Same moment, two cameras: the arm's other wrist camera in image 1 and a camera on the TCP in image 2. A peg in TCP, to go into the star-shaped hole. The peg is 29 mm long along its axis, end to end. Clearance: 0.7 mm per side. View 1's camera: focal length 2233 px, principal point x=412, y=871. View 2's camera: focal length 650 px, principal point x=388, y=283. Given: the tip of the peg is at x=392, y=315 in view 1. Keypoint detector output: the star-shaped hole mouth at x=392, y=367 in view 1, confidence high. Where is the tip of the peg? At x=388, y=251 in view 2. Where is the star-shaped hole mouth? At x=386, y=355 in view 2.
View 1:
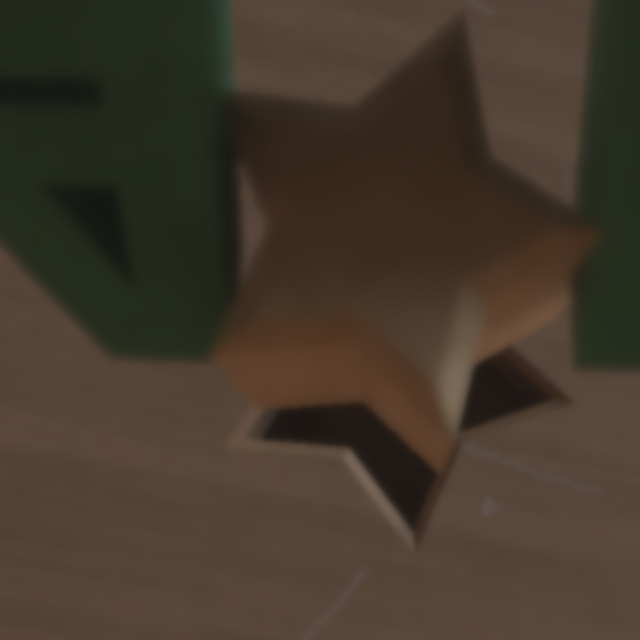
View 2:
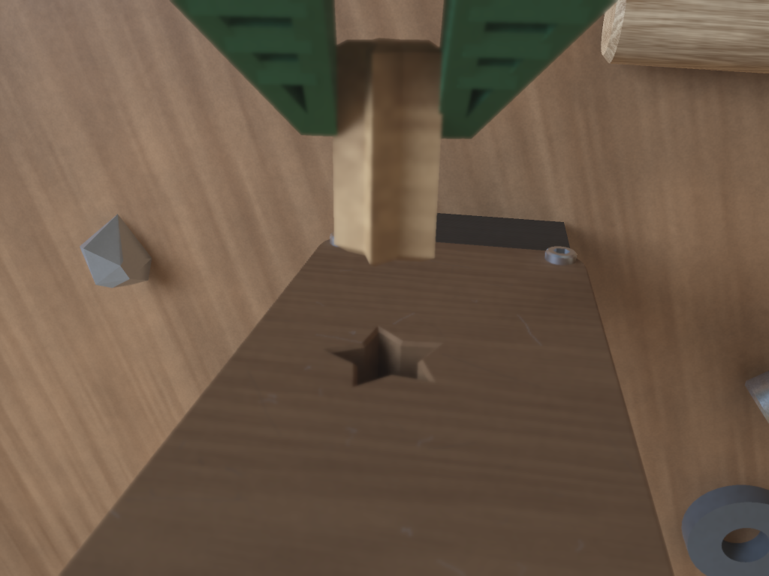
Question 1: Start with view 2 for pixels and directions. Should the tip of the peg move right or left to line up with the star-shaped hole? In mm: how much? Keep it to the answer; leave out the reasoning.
0.1 mm right
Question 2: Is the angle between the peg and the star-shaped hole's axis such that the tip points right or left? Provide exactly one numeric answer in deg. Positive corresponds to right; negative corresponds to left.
0.0
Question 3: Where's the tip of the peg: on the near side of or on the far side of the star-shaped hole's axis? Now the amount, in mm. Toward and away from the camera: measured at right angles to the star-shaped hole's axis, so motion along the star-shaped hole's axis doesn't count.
1.0 mm to the near side
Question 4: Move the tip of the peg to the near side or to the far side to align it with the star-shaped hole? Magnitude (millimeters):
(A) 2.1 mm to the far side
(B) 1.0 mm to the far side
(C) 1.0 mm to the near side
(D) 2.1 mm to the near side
B
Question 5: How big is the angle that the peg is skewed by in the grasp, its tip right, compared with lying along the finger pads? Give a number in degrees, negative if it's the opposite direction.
0.0
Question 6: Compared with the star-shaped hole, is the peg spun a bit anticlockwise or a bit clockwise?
anticlockwise
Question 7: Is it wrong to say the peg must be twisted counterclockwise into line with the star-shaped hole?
Yes
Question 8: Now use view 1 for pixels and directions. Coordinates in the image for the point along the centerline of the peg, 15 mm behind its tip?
x=391, y=275
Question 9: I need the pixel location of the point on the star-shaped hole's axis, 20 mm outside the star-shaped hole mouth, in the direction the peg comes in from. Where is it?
x=390, y=332
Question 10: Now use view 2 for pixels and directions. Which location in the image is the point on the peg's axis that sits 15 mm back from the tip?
x=390, y=150
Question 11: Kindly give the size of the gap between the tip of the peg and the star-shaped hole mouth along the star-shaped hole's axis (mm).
18.2
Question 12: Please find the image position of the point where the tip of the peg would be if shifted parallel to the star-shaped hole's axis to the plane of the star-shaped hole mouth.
x=385, y=358
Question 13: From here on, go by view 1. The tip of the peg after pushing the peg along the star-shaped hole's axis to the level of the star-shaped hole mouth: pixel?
x=394, y=349
